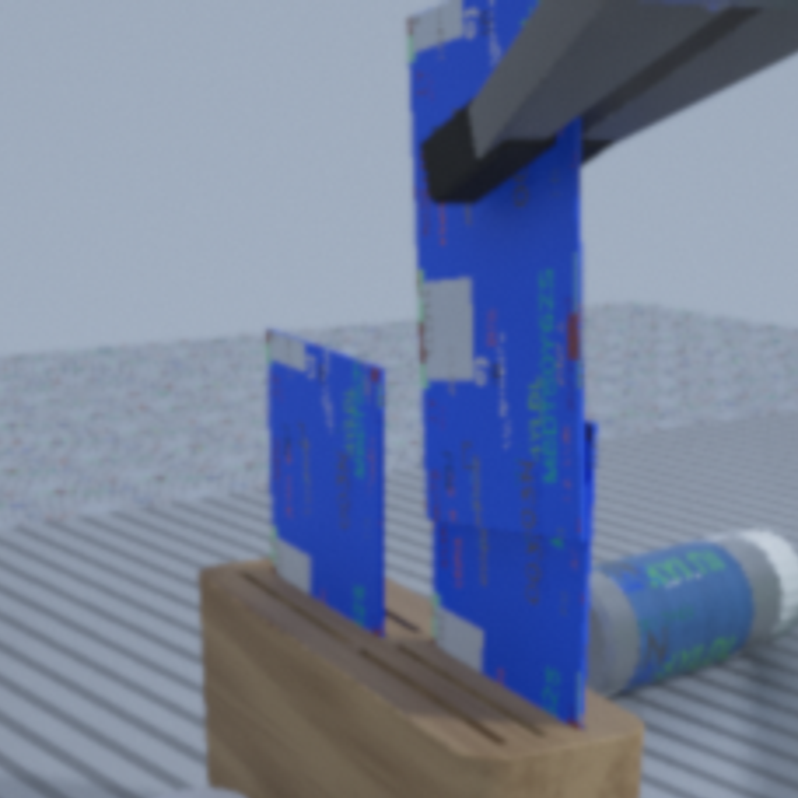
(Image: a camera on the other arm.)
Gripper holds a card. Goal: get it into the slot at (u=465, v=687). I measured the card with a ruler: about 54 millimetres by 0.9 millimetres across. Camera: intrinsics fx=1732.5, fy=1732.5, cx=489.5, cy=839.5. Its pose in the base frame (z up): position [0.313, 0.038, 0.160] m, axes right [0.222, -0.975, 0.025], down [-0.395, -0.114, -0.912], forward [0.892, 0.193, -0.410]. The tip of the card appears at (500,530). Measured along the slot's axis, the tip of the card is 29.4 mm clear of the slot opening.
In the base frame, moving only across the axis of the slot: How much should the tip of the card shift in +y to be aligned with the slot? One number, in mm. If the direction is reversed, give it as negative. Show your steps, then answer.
Move right ≈ -5.6 mm, along [0.22, -0.98, 0.00]
Move away from the camera ≈ 1.6 mm, along [0.98, 0.22, 0.00]
y: -5.6 × -0.98 + 1.6 × 0.22 = 5.8 mm
Answer: 5.8
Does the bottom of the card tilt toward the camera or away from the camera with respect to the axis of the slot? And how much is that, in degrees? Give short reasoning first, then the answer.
If it were straight, the card would be seen about 76° from end-on
It's seen about 84° from end-on
Its rear end leans 84 - 76 = 8° away from the camera, so its bottom points toward the camera
Answer: Toward, 8°
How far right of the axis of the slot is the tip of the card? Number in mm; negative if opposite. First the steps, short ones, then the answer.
Bottom at (500,530), slot at (465,687)
Gap along the axis ≈ 29.4 mm
Pushed straight in, it lands at (495,691)
Its miss has a component of 30.8 px right
Scale that way ≈ 5.53 px/mm
Offset = 30.8 / 5.53 = 5.6 mm
Answer: 5.6
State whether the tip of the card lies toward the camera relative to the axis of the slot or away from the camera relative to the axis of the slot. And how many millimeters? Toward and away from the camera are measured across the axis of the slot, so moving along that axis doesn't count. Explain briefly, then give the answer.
Bottom at (500,530), slot at (465,687)
Gap along the axis ≈ 29.4 mm
Pushed straight in, it lands at (495,691)
Its miss has a component of 2.9 px toward the camera
Scale that way ≈ 1.83 px/mm
Offset = 2.9 / 1.83 = 1.6 mm
Answer: Toward, 1.6 mm
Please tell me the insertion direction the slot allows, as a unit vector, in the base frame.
[0.00, 0.00, -1.00]
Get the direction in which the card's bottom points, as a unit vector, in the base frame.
[-0.13, -0.09, -0.99]
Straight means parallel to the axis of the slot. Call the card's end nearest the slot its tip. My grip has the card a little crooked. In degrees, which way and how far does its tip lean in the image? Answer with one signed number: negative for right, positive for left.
-3°
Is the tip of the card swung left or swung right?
It's swung right.
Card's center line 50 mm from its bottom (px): (491,225)
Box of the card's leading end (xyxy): [429, 520, 581, 542]
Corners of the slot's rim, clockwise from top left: (391,645), (401,644), (549,735), (537,737)
